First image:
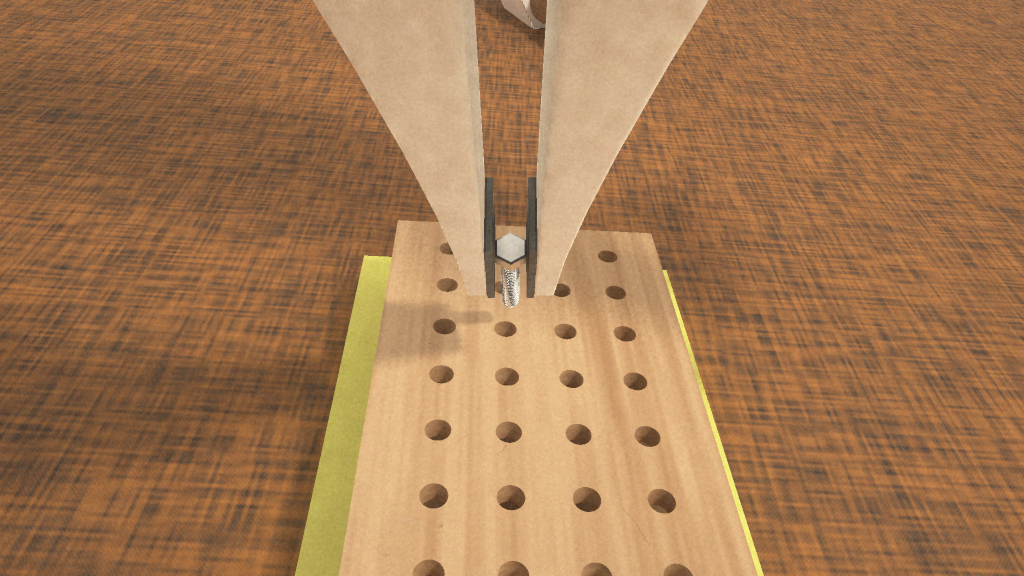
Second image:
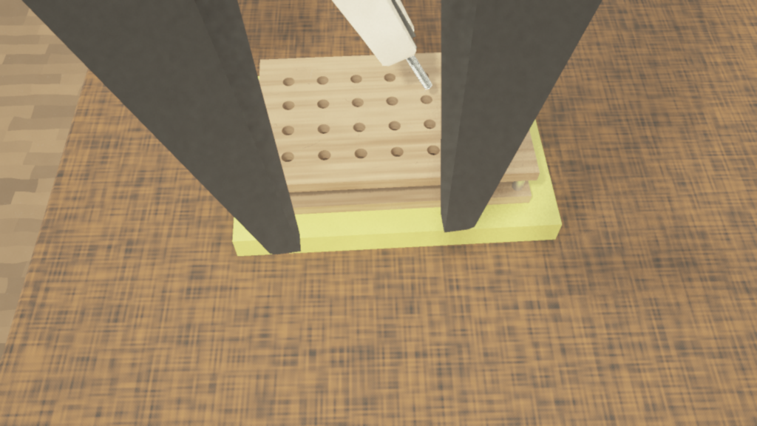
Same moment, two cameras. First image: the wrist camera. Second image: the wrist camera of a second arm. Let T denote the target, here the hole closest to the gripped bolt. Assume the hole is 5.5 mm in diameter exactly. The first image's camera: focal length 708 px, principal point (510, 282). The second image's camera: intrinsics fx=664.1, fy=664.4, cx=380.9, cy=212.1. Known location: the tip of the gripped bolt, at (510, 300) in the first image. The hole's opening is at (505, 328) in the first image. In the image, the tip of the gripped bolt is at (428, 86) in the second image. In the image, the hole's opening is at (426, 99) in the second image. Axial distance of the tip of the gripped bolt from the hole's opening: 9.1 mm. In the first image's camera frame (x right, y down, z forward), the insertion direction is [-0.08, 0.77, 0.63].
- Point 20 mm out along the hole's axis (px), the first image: (512, 263)
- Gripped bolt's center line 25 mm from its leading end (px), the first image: (510, 254)
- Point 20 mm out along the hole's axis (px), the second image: (429, 67)
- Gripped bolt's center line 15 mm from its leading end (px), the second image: (413, 63)
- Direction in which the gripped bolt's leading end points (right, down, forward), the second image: [0.46, 0.53, 0.71]
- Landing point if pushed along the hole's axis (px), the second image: (426, 100)
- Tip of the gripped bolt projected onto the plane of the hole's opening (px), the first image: (507, 328)
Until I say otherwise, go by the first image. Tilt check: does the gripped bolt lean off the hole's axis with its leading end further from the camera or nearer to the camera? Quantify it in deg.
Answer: Further, 28°
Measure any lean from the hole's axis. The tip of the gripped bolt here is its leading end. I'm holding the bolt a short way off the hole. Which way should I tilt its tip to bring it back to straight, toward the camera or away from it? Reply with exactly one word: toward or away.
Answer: toward
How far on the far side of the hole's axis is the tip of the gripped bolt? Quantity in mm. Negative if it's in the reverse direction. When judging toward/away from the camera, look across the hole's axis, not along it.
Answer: 0
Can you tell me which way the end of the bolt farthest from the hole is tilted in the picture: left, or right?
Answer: Left
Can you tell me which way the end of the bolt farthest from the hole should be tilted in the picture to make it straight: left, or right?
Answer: Right
